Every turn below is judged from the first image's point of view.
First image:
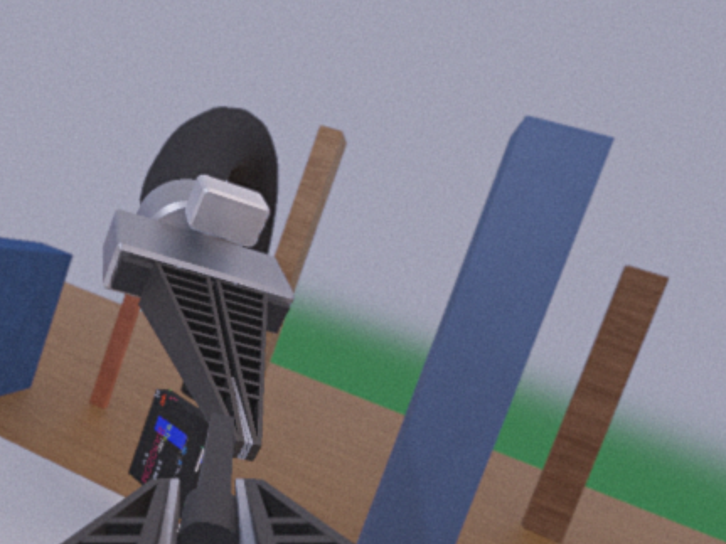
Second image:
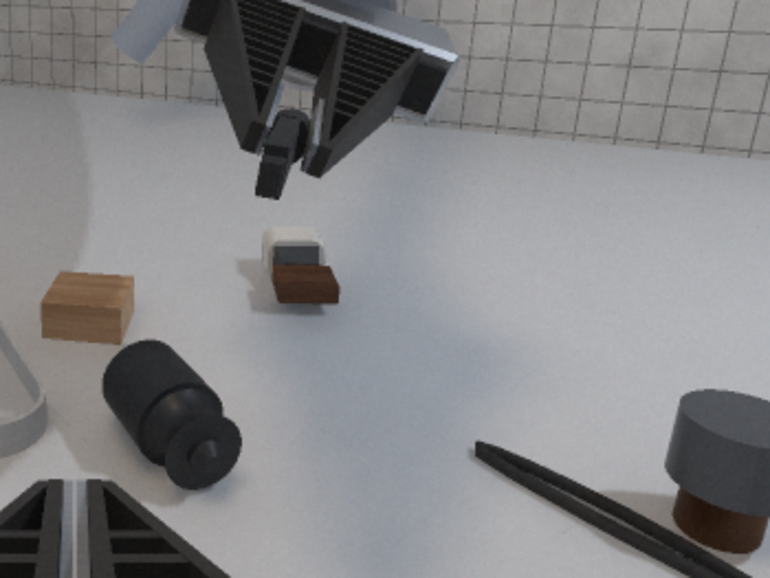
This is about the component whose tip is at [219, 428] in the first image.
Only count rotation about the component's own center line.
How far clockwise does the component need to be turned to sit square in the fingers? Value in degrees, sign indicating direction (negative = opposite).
-12
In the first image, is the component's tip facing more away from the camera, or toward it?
away
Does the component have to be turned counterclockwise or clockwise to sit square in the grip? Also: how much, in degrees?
counterclockwise, 12°
